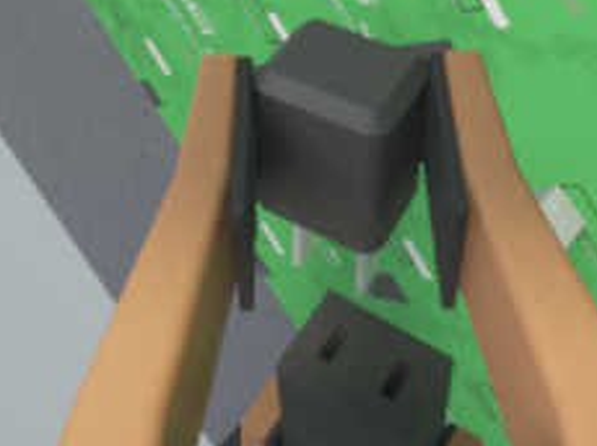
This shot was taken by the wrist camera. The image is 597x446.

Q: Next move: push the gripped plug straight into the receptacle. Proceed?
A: Not yet. Tilt the gripped plug's tail end 2 degrees to the left and 4 degrees toward the viewer, pivoting on its tip. Twist it 4 degrees clockwise, as seen from its tail end. Shift the gripped plug 5 mm to the right and 13 mm toward the viewer. Then slide it straight in.
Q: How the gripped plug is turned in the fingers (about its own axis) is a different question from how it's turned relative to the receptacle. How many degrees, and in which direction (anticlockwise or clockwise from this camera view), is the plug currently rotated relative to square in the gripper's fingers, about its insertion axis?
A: 30°, clockwise
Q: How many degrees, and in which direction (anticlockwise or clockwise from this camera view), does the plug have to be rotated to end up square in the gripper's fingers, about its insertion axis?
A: 30°, anticlockwise
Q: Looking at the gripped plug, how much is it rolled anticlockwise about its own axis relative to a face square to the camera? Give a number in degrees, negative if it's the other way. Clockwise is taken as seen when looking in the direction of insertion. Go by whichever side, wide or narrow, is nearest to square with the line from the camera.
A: -26
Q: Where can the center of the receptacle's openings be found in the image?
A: (364, 360)
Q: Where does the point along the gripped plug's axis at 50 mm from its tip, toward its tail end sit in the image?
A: (343, 63)
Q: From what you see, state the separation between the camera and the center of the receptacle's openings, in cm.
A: 18.6 cm
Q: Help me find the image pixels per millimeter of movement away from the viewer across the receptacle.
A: 5.3
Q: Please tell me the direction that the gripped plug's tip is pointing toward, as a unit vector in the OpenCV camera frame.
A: [0.01, 0.79, 0.61]
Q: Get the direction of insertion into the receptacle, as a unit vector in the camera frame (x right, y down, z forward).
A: [0.05, 0.75, 0.66]
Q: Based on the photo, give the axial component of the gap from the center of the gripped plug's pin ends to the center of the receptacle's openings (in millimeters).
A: 8 mm
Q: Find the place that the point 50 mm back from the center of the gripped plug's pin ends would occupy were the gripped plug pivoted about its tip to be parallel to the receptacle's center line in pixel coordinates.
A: (330, 79)
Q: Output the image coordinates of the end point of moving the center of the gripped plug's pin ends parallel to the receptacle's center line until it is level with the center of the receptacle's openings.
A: (335, 292)
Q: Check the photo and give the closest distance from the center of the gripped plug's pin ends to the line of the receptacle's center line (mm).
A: 14 mm
